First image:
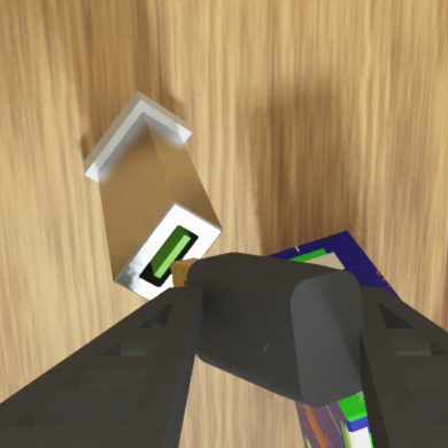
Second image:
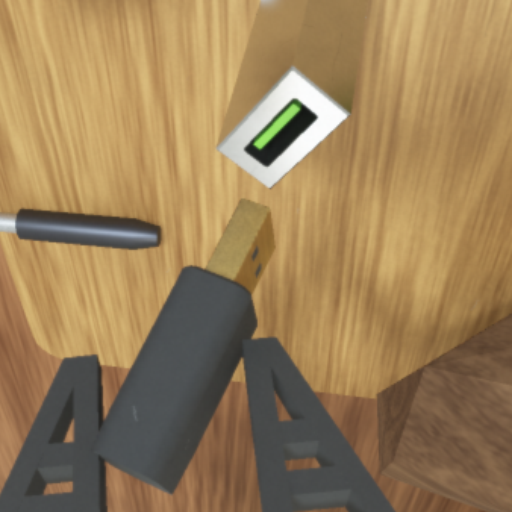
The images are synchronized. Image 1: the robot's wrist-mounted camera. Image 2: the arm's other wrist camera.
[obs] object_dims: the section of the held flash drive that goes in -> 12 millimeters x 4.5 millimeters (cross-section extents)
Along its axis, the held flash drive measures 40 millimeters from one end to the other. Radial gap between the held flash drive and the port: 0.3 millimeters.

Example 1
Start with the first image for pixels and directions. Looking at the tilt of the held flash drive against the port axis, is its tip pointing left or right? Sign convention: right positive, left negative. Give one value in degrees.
-21

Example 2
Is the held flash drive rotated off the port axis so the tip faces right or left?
Left

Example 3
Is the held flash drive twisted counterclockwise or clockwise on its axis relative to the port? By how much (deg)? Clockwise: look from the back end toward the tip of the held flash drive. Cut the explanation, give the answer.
37° counterclockwise

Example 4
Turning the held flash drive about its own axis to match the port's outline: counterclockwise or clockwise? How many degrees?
37° clockwise

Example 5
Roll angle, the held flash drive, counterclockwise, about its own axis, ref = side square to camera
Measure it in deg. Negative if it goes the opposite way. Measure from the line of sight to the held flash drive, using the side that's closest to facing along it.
26

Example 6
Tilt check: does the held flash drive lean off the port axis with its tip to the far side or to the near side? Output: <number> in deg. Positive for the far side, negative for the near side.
18

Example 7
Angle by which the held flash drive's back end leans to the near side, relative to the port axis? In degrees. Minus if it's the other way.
18

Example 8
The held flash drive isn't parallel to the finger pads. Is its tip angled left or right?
Left

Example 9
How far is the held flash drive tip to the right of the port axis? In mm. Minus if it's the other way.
0.9

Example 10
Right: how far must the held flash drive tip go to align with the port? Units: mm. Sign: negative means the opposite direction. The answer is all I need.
-0.9

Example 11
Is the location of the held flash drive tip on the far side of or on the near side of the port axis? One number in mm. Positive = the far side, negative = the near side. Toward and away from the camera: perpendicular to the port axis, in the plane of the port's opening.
-2.3

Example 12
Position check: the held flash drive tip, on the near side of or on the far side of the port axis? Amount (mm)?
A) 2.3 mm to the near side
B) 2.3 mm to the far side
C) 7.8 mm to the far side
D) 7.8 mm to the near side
A

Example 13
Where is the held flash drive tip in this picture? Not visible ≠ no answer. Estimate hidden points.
(186, 296)

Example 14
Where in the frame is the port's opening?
(168, 256)

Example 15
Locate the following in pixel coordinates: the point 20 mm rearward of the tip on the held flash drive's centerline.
(247, 313)

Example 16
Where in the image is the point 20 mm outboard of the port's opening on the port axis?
(186, 317)

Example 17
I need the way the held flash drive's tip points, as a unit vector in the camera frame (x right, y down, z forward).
[-0.52, 0.09, 0.85]

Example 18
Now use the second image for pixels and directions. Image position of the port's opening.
(280, 133)

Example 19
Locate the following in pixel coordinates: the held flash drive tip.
(259, 222)

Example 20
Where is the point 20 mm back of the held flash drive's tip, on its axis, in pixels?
(198, 344)

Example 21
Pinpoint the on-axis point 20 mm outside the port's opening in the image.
(260, 220)

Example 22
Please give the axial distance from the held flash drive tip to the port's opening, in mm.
17.7

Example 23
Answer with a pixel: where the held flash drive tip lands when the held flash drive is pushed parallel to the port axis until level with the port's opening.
(277, 147)

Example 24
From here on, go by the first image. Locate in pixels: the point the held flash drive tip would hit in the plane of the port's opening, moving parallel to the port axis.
(170, 244)
